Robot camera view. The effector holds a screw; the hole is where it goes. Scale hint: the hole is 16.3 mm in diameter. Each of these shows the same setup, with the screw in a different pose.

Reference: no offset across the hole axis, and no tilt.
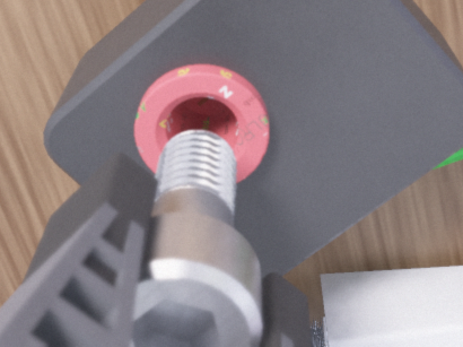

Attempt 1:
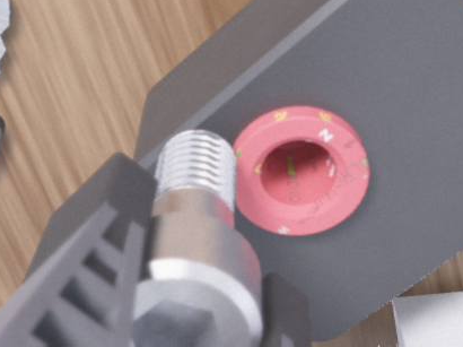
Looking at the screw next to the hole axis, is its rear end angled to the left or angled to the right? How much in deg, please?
2° left
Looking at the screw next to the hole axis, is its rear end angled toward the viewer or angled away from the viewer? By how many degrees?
2° toward
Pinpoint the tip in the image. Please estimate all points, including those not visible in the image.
[198, 162]
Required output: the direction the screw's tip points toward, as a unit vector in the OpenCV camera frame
[0.00, -0.36, 0.93]
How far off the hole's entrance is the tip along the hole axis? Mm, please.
0.5 mm

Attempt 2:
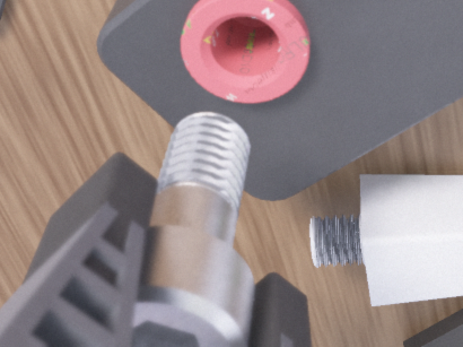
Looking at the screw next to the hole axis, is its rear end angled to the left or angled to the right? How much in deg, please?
0°
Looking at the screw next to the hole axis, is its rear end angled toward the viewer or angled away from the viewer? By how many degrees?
0°
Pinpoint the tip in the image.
[211, 141]
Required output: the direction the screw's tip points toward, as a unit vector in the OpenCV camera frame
[0.10, -0.51, 0.85]
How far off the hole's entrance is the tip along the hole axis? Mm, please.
26.4 mm

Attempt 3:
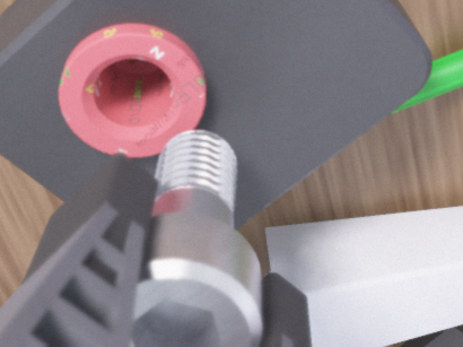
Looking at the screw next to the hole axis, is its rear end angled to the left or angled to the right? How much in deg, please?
5° left
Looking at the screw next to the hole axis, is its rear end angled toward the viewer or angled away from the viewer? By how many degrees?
5° toward
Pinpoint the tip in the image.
[198, 162]
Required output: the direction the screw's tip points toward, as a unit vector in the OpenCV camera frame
[0.00, -0.36, 0.93]
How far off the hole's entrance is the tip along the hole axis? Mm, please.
5.4 mm

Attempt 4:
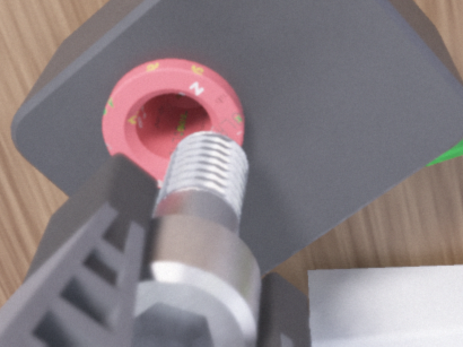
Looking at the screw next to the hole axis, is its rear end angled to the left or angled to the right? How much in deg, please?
2° left
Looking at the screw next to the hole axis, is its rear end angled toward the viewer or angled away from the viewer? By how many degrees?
1° toward
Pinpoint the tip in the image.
[209, 163]
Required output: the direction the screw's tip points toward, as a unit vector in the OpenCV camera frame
[0.06, -0.37, 0.93]
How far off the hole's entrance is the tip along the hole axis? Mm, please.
4.8 mm
